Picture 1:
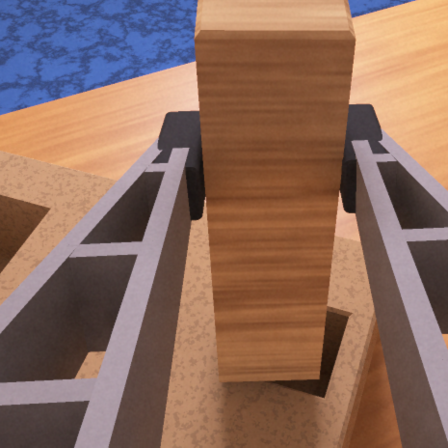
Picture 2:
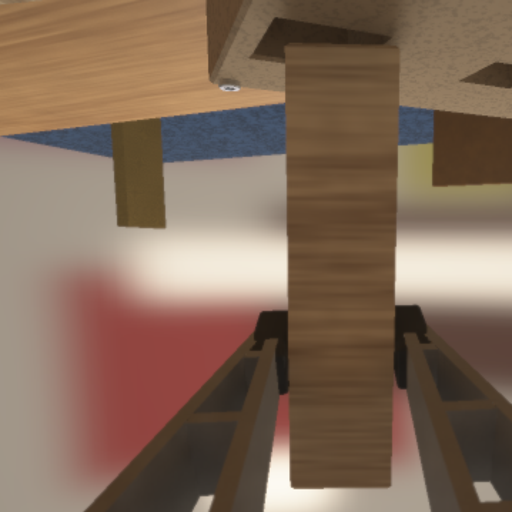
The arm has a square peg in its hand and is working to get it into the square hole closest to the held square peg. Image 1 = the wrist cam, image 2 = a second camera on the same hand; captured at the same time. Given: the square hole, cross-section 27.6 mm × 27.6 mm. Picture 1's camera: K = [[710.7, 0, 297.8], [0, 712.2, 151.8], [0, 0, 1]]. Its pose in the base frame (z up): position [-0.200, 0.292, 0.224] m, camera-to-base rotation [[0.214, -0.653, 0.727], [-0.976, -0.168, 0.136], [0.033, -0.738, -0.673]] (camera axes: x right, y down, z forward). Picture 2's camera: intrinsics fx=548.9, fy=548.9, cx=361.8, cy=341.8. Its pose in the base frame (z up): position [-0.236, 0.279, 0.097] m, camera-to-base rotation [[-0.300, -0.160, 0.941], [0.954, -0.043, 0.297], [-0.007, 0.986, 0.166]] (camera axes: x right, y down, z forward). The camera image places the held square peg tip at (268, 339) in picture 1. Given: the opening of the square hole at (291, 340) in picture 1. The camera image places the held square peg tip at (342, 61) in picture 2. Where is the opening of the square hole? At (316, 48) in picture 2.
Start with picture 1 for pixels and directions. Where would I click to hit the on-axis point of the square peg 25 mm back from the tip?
(269, 285)
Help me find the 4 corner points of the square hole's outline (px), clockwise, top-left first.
(261, 290), (349, 314), (324, 396), (229, 367)
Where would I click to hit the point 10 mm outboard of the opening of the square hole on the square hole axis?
(292, 320)
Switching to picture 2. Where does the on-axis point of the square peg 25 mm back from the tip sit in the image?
(342, 163)
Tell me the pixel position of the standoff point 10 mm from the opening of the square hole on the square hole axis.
(316, 89)
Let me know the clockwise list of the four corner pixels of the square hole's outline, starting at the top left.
(276, 19), (387, 37), (347, 70), (252, 57)
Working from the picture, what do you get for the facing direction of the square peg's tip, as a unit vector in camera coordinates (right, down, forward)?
[0.01, -0.99, -0.16]
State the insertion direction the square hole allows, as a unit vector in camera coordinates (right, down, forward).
[0.01, -0.99, -0.17]
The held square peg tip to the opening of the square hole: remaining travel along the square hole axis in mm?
3.8 mm
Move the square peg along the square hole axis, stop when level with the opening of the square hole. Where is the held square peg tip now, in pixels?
(342, 46)
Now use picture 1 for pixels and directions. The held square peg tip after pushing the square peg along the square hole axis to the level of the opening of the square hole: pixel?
(268, 347)
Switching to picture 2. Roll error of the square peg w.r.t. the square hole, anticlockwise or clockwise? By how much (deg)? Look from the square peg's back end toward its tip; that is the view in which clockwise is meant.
20° anticlockwise
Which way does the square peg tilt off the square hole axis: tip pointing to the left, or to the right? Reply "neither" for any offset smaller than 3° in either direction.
neither
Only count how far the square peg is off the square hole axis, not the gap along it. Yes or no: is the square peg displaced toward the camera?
Yes
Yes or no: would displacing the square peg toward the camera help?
No
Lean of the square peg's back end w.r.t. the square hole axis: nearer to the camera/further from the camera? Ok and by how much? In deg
0°
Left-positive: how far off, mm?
-6.7 mm
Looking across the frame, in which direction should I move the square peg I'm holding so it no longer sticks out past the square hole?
To the left.
